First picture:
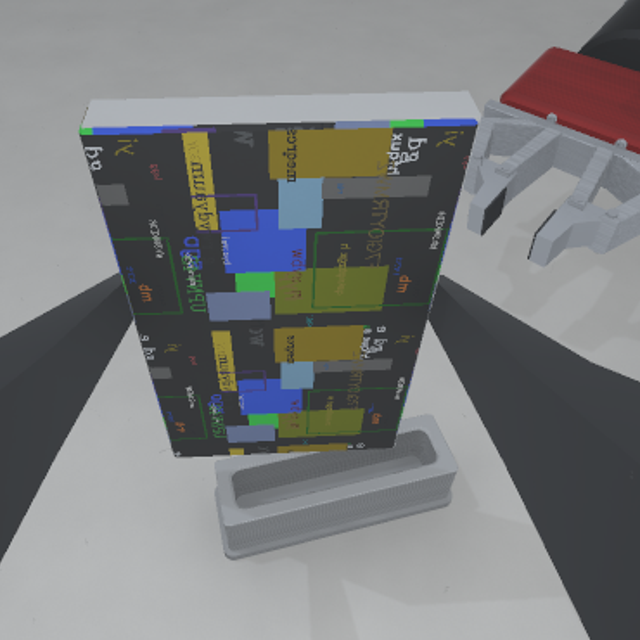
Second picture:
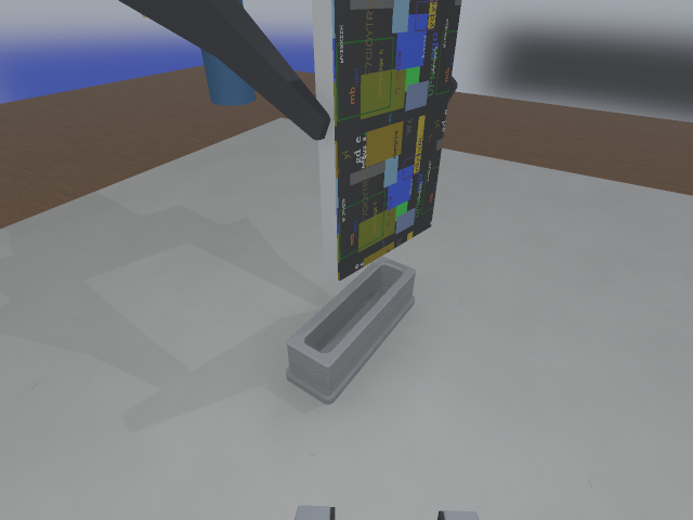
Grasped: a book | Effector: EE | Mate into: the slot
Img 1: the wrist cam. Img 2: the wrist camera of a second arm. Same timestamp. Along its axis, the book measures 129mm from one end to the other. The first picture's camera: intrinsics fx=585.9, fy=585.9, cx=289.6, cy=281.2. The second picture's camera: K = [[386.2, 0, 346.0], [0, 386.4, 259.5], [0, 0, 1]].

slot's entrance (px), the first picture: (336, 465)
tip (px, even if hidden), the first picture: (284, 439)
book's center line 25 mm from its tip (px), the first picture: (283, 400)
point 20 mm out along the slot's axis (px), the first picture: (338, 437)
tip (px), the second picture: (382, 248)
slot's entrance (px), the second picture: (358, 301)
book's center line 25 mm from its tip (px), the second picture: (384, 207)
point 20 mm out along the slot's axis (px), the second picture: (360, 272)
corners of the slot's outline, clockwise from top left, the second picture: (301, 339), (383, 262), (404, 270), (326, 353)
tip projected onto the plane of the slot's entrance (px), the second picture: (379, 283)
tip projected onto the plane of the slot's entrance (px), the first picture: (284, 473)

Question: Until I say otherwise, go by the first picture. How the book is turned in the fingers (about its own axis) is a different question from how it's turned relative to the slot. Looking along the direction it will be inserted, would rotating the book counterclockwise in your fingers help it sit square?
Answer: No

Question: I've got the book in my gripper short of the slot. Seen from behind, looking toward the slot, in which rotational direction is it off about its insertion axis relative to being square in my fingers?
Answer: Counter-clockwise

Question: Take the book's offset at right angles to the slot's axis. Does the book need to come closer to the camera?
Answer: No.

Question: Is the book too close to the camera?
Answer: Yes.

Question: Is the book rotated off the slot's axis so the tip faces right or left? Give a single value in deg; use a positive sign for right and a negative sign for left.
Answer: 0

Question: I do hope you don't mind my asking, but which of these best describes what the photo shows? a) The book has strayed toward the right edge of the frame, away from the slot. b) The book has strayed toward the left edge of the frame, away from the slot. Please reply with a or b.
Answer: b

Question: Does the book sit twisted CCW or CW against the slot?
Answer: It sits twisted 11° CW.

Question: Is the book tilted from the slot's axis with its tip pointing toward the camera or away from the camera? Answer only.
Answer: away

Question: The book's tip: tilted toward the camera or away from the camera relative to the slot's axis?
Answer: away
